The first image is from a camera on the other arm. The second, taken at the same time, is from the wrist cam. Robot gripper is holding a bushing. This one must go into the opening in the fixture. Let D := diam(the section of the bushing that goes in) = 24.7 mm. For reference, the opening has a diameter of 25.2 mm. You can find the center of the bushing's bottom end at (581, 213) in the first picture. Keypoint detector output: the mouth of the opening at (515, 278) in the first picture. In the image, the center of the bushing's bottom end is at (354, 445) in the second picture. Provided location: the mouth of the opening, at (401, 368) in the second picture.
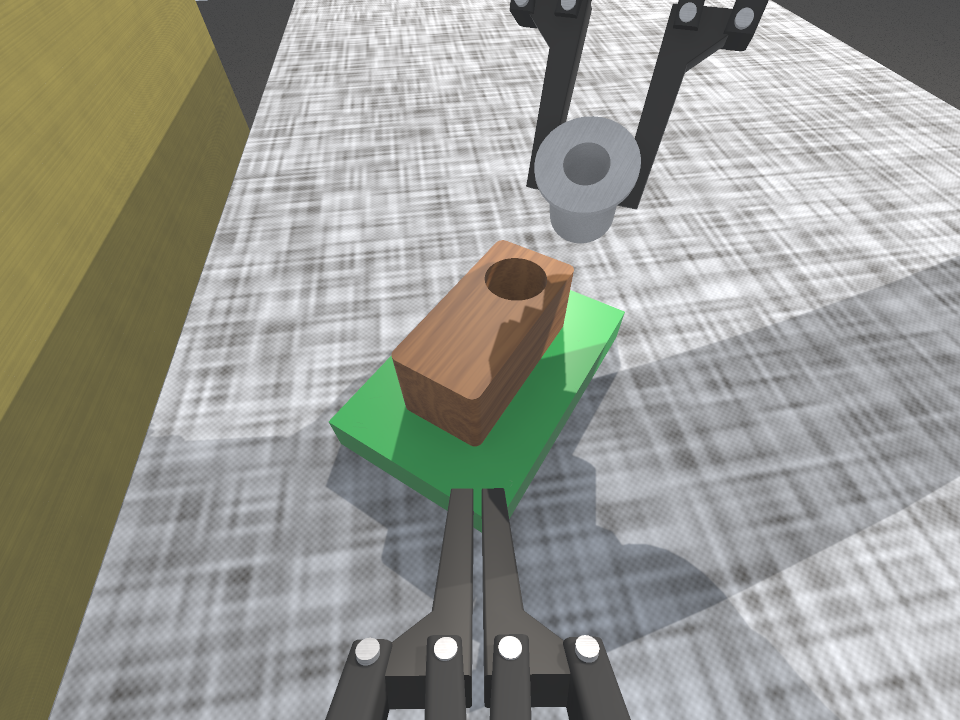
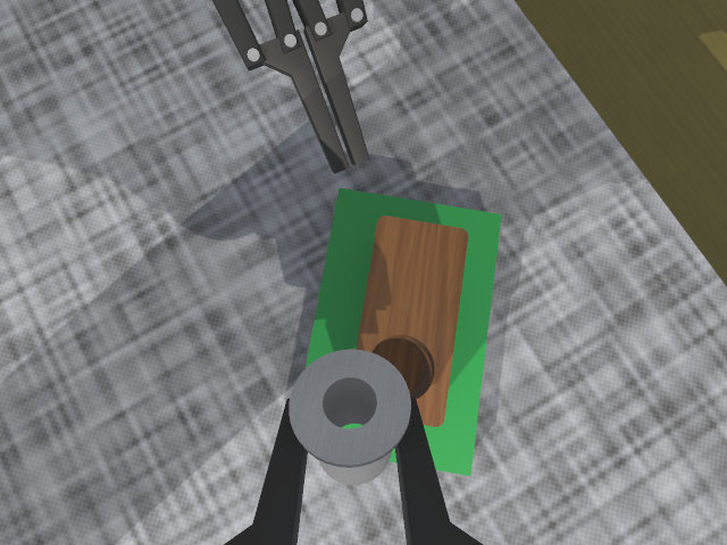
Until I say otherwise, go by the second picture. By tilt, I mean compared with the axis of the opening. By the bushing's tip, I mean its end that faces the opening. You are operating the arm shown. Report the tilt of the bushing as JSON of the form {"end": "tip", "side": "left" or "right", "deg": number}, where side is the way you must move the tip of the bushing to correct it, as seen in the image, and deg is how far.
{"end": "tip", "side": "left", "deg": 2}

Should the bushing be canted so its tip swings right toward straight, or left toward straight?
Left

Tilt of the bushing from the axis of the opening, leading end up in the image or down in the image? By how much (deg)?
down, 29 deg

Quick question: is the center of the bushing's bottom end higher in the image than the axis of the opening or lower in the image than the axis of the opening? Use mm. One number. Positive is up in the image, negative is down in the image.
-24.5

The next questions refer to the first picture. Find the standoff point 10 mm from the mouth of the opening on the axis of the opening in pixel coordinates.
(516, 258)

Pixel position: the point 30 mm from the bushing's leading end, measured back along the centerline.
(586, 168)

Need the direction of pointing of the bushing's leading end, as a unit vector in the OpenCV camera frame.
[0.16, 0.15, 0.98]

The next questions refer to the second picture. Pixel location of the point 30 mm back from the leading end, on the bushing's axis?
(350, 406)

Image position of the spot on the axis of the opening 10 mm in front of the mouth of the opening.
(403, 368)

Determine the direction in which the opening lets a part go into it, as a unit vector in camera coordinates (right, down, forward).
[-0.01, 0.18, 0.98]

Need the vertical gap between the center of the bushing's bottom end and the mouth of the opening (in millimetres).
18.8 mm

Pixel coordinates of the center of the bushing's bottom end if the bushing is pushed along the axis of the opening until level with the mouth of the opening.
(354, 436)

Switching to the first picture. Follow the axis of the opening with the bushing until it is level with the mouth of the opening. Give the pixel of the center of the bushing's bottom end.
(574, 252)

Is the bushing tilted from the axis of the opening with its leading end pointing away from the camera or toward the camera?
away

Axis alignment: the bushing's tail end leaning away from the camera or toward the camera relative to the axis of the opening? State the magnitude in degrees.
toward, 29 deg

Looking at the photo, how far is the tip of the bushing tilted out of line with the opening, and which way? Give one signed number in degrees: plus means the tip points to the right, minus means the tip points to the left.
4°

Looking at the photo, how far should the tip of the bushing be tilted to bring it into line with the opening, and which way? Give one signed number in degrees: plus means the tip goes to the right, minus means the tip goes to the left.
-4°
